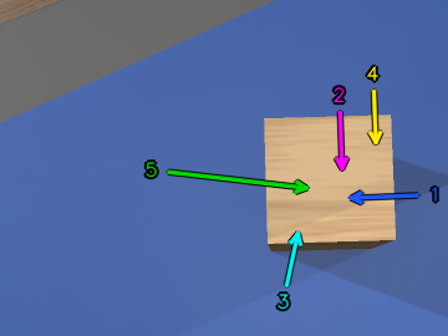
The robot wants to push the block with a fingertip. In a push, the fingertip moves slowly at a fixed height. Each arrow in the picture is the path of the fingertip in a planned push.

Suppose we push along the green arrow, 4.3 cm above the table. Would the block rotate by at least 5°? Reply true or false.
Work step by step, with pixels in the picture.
The push goes from (169, 172) to (306, 187).
In the picture, it goes mostly right.
The center of mass is at (324, 190).
The push's line passes through the center of mass.
Pushing right, through the center of mass, slides it with almost no turn.
Answer: false
